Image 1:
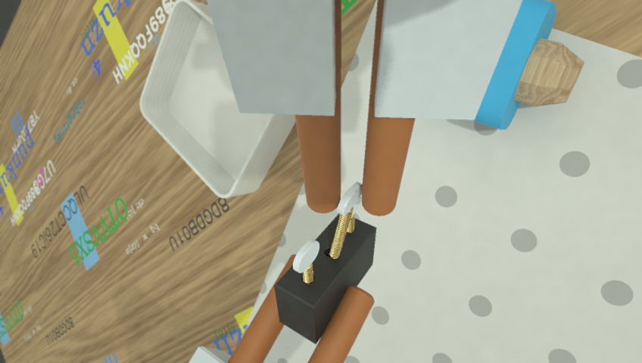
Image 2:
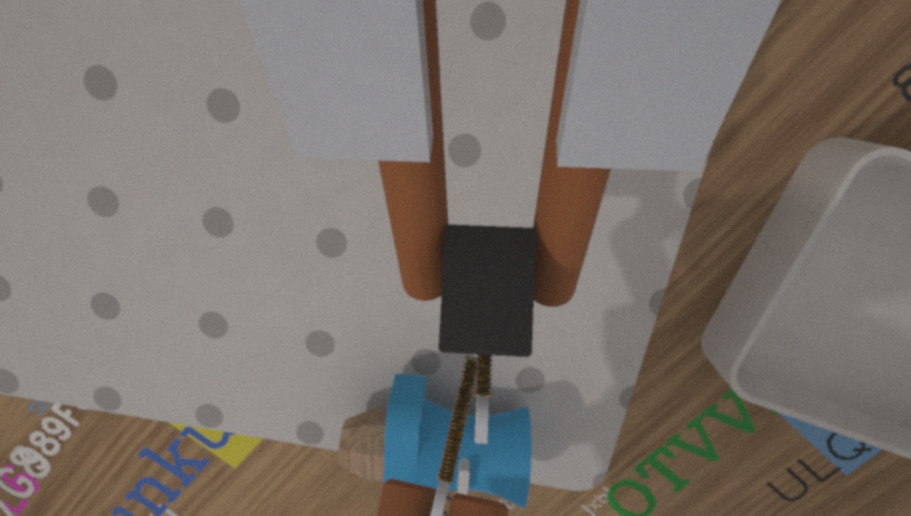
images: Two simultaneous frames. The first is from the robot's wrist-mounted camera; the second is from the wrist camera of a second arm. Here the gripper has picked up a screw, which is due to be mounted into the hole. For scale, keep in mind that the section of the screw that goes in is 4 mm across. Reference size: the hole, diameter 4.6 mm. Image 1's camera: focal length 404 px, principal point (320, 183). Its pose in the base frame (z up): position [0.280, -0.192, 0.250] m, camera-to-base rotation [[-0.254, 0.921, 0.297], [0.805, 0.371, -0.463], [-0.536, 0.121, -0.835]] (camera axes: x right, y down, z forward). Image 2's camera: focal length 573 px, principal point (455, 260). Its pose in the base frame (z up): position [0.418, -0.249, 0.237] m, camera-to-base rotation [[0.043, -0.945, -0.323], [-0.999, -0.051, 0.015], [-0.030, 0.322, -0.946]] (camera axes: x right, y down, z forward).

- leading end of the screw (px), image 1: (334, 254)
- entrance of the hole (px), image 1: (330, 251)
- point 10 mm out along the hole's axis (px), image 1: (330, 235)
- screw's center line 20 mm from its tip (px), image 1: (343, 223)
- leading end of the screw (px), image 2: (473, 357)
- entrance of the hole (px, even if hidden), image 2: (484, 353)
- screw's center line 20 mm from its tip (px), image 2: (453, 442)
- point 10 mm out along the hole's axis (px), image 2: (482, 396)
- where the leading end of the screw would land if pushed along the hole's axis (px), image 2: (473, 352)
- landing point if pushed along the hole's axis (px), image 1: (334, 256)

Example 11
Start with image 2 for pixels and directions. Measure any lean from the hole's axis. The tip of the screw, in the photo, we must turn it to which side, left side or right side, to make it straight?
left

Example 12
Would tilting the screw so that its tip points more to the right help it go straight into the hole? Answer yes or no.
no

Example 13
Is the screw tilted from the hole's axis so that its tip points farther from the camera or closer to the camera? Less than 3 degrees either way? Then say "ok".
ok

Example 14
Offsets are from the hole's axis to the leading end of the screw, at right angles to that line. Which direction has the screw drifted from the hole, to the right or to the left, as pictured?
It has drifted to the left.

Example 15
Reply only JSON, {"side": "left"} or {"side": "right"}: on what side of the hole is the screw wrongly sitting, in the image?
{"side": "left"}

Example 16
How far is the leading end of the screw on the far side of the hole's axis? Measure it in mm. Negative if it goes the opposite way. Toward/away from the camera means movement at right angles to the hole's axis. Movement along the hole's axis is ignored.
-1

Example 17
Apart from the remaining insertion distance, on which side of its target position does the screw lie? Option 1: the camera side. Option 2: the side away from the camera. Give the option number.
1
